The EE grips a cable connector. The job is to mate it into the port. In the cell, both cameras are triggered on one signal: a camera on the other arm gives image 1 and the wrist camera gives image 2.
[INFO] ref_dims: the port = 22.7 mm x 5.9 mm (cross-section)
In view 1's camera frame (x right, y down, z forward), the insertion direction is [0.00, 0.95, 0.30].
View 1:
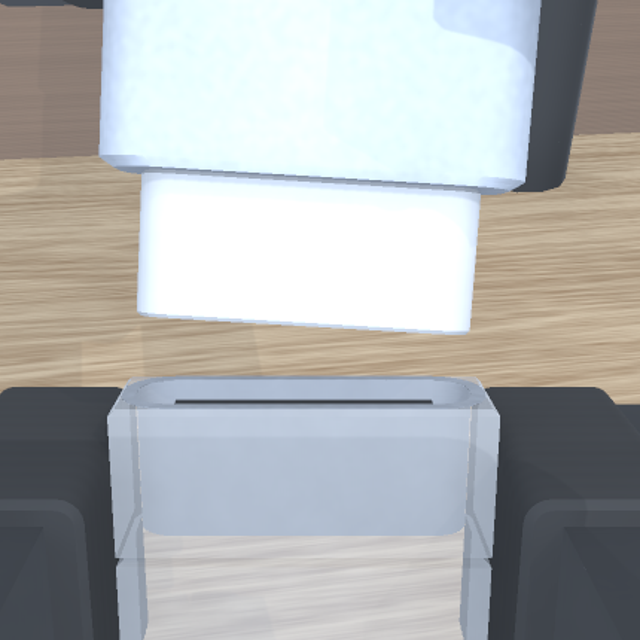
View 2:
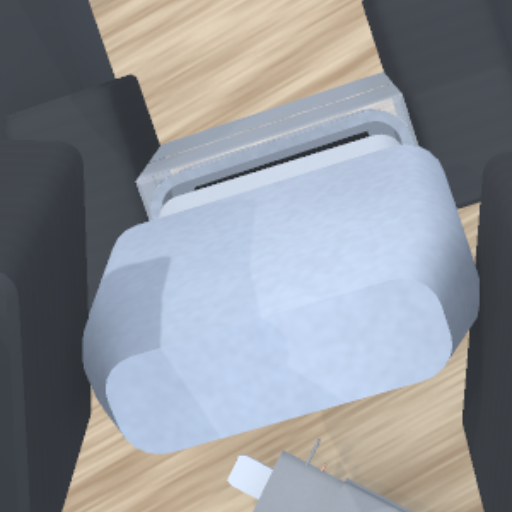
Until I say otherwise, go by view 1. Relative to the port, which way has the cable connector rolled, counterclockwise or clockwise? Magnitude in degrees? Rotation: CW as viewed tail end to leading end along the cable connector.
0.0 degrees

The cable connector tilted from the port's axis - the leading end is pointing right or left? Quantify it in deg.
left, 3.4 degrees

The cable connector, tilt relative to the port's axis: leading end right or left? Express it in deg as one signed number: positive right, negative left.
-3.4

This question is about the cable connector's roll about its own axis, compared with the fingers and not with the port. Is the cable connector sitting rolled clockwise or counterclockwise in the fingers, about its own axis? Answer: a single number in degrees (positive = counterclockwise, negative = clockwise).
19.7

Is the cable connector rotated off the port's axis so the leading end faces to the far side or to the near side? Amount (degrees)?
near side, 9.1 degrees

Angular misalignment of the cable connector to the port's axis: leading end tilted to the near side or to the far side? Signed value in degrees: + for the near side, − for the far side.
9.1

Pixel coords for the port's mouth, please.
[303, 392]

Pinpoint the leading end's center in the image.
[303, 323]

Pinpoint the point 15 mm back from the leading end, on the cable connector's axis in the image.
[316, 93]

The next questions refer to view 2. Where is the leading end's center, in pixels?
[283, 193]

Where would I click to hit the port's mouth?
[283, 183]

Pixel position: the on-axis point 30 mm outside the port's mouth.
[280, 264]

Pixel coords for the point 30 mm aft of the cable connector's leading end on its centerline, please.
[277, 357]

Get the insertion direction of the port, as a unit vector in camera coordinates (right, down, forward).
[0.01, -0.17, 0.99]

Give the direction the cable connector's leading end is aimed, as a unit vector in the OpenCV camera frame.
[0.01, -0.33, 0.94]

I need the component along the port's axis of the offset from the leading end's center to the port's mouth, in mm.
5 mm

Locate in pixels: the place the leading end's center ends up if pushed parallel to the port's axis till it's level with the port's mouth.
[283, 183]

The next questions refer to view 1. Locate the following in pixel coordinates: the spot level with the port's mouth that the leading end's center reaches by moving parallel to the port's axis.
[303, 392]
